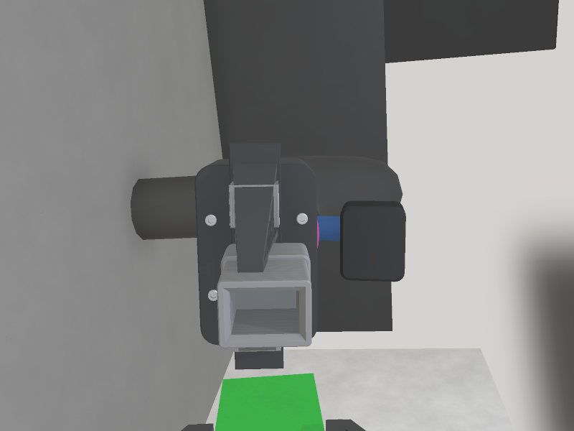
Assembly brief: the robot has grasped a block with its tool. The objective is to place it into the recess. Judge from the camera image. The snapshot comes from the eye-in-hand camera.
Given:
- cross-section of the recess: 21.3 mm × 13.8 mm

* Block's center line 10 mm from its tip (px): (270, 426)
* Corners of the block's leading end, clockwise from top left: (227, 380), (309, 375), (311, 417), (230, 423)
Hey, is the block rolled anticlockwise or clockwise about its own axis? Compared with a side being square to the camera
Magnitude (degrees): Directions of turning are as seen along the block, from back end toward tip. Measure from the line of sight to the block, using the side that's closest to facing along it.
Anticlockwise, 2 degrees
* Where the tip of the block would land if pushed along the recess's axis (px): (271, 315)
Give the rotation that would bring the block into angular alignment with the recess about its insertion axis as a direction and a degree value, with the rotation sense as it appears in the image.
clockwise 2 deg
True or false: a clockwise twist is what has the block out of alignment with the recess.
False
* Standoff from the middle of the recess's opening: 50.2 mm
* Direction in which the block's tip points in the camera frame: [-0.04, -0.17, 0.98]
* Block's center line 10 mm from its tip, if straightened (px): (269, 425)
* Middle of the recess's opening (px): (264, 315)
